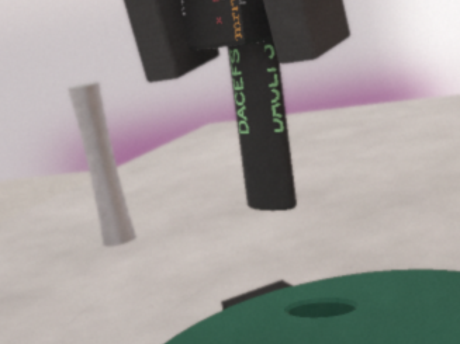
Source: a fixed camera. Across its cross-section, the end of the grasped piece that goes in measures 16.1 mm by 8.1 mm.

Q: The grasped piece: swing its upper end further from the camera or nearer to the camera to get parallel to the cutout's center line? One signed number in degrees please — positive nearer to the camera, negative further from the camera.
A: 4

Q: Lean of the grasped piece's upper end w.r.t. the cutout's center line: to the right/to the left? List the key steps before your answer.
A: Tip at (272, 207)
30 mm back along its center line: (256, 84)
If it were straight, that would be at (247, 86)
The difference has a component of 9.2 px to the right
At about 4.21 px/mm, that's 9.2 / 4.21 = 2.2 mm
Its upper end leans asin(2.2 / 30) = 4° that way, so its tip points to the left
Final answer: right

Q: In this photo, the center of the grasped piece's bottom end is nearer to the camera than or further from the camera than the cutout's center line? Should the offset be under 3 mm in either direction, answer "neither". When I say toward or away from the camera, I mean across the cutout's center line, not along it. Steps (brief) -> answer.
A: Tip at (272, 207), cutout at (320, 307)
Gap along the axis ≈ 27.2 mm
Pushed straight in, it lands at (292, 311)
Its miss has a component of 1.3 px further from the camera
Scale that way ≈ 1.52 px/mm
Offset = 1.3 / 1.52 = 0.9 mm
Final answer: neither

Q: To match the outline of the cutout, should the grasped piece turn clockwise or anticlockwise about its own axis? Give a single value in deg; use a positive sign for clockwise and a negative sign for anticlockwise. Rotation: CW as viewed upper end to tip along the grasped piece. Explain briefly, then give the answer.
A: Across its tip, its midline runs from (261, 210) to (282, 204)
Matched to the cutout, that would run from (265, 210) to (278, 204)
So it's rolled about 20° clockwise
Final answer: -20

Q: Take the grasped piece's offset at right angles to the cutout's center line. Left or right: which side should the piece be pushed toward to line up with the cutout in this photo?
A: right

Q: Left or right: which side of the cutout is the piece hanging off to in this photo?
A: left

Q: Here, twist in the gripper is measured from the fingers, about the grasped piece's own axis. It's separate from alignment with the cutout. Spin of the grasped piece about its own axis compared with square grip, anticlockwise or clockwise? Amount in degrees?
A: clockwise, 20°
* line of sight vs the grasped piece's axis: 80°
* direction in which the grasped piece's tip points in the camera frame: [0.12, 0.99, 0.09]
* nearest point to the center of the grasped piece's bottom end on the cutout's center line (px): (300, 202)
